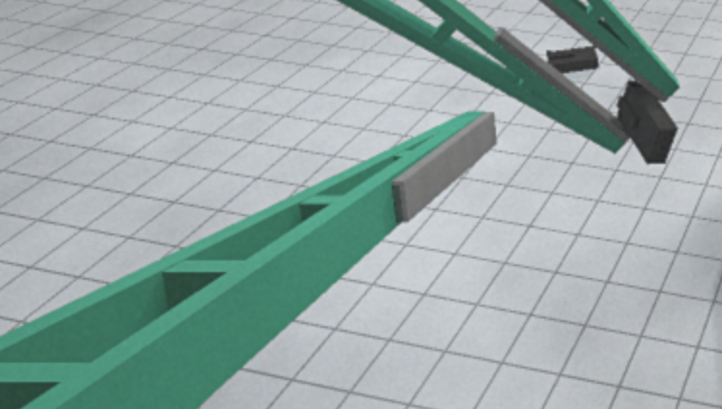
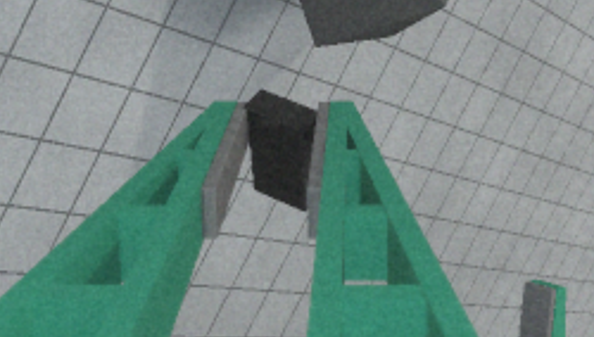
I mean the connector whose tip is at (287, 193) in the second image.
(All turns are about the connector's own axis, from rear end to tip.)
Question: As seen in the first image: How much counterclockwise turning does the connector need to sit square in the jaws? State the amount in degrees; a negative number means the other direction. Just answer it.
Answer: -30
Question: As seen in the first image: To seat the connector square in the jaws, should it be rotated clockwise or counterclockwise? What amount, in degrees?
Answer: 30° clockwise
